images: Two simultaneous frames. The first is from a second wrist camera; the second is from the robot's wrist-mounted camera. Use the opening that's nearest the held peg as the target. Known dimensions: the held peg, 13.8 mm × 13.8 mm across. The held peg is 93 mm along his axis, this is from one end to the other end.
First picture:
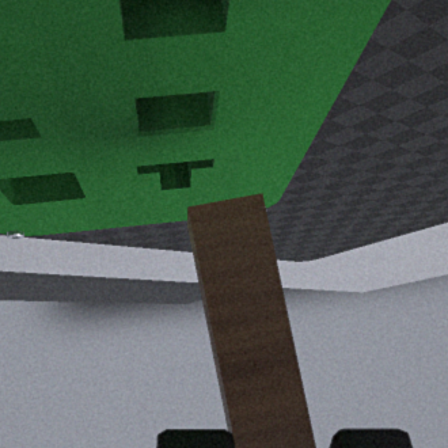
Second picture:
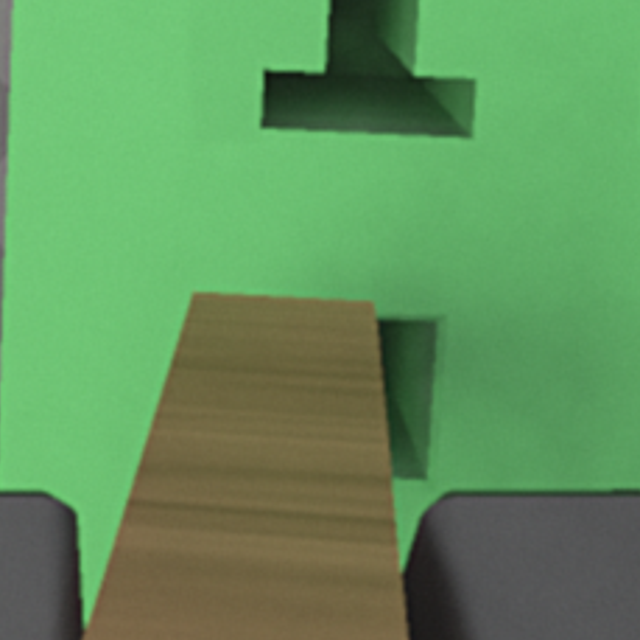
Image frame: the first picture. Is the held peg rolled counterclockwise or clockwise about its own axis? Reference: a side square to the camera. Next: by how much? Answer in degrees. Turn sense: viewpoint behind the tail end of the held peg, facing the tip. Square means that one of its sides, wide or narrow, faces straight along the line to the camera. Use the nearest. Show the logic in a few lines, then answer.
Across its tip, its midline runs from [187, 216] to [257, 203]
Square to the camera, that would run from [187, 218] to [258, 202]
So it's rolled about 7° clockwise
Answer: clockwise, 7°

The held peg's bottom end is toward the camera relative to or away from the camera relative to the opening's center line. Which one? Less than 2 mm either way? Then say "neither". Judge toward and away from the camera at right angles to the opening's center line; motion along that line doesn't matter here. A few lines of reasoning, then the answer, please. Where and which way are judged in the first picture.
The first picture: tip at [222, 210], opening at [175, 115]
The second picture: tip at [279, 384], opening at [350, 399]
Let g be the gap along the axis, d the offset away from the first picture's camera, and s the offset to the right in the first picture
s ≈ 6.7 mm
In the first picture it looks 18.1 mm out along the axis: 0.9 g + 0.43 d - 0.01 s = 18.1
In the second picture it looks -2.5 mm out along the axis: 0.3 g - 0.92 d - 0.24 s = -2.5
Solving: g = 17.1 mm, d = 6.5 mm
Answer: away

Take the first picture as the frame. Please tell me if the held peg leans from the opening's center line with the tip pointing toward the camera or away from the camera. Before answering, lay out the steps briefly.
If it were straight, the held peg would be seen about 74° from end-on
It's seen about 75° from end-on
Its tail end leans 75 - 74 = 1° away from the camera, so its tip points toward the camera
Answer: toward
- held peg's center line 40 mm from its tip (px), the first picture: [264, 417]
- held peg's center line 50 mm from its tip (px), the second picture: [256, 627]
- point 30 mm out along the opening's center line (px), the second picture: [387, 522]
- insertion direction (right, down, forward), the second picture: [0.10, -0.14, 0.98]
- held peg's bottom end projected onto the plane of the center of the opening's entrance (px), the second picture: [268, 327]
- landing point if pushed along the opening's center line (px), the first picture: [212, 125]

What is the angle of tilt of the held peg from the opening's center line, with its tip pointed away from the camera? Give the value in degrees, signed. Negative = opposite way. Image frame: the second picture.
2
